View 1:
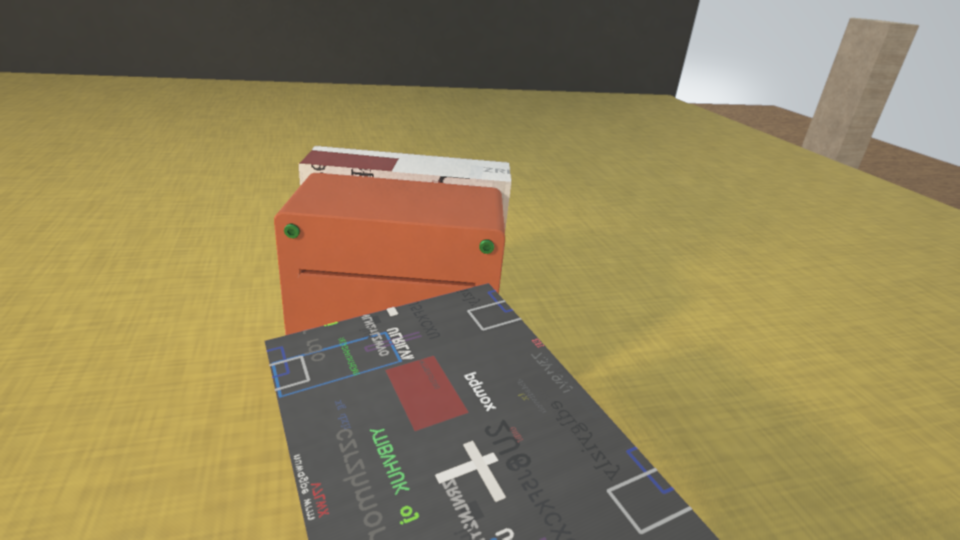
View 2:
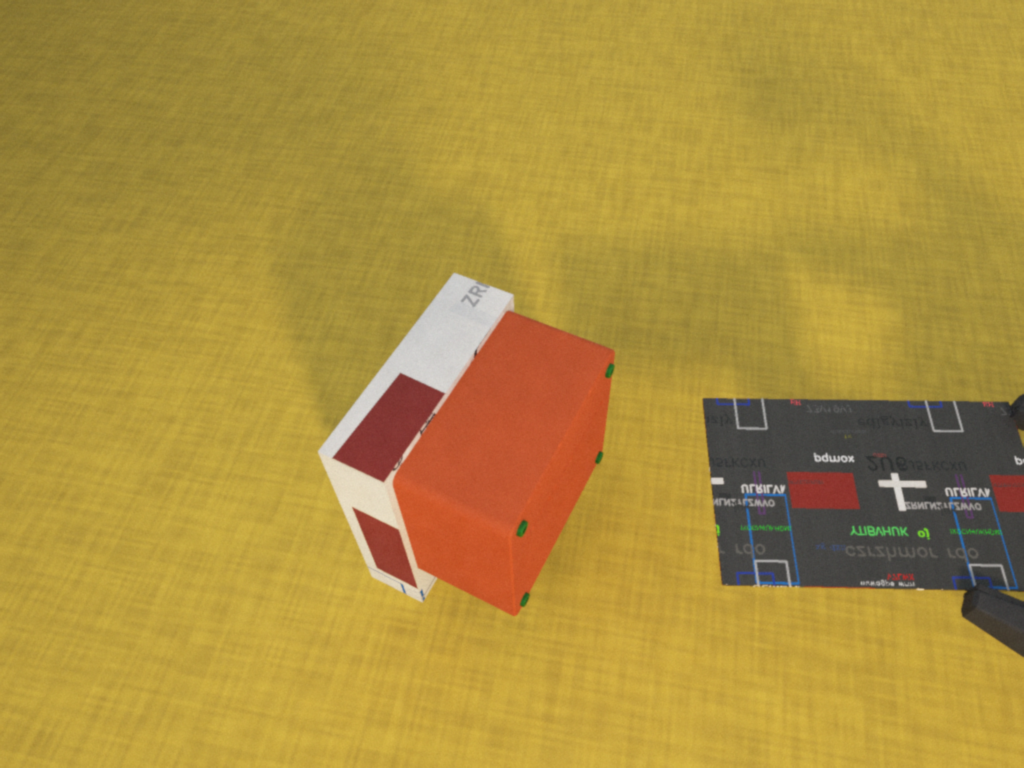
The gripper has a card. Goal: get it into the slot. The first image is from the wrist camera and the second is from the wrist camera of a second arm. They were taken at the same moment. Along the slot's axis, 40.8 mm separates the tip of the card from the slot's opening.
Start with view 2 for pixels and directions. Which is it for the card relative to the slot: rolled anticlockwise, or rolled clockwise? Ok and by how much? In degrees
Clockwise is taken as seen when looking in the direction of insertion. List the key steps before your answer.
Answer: Across its tip, its midline runs from (702, 402) to (721, 579)
Matched to the slot, that would run from (701, 407) to (723, 576)
So it's rolled about 6° anticlockwise
=> Anticlockwise, 6°

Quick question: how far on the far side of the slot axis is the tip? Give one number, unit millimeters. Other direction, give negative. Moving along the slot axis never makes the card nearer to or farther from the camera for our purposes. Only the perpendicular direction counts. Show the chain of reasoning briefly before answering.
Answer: View 2: tip at (711, 486), slot at (564, 469)
View 1: tip at (384, 310), slot at (388, 278)
Let g be the gap along the axis, d the offset away from view 2's camera, and s the offset downward in view 2
s ≈ -11.9 mm
In view 2 it looks 38.0 mm out along the axis: 0.98 g + 0.19 d = 38.0
In view 1 it looks 1.3 mm across the axis (right is positive): 0.69 d - 0.73 s = 1.3
Solving: g = 40.9 mm, d = -10.7 mm
=> -10.7

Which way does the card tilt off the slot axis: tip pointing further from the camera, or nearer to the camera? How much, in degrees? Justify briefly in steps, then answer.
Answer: If it were straight, the card would be seen about 89° from end-on
It's seen about 102° from end-on
Its back end leans 102 - 89 = 13° further from the camera, so its tip points nearer to the camera
=> Nearer, 13°

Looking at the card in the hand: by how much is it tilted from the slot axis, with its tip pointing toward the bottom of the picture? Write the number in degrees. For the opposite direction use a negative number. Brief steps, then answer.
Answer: Tip at (711, 486)
50 mm back along its center line: (899, 489)
If it were straight, that would be at (902, 564)
The difference has a component of 72.3 px toward the top of the picture
At about 3.84 px/mm, that's 72.3 / 3.84 = 18.8 mm
Its back end leans asin(18.8 / 50) = 22° that way, so its tip points toward the bottom of the picture
=> 22
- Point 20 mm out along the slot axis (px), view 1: (377, 314)
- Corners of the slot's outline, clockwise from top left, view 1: (303, 270), (472, 283), (472, 287), (303, 274)
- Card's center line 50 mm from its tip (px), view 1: (474, 470)
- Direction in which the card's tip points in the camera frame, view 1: [-0.43, -0.47, 0.77]
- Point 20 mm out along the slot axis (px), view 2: (627, 496)
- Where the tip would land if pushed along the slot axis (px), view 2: (574, 429)
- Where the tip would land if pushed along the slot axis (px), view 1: (406, 236)
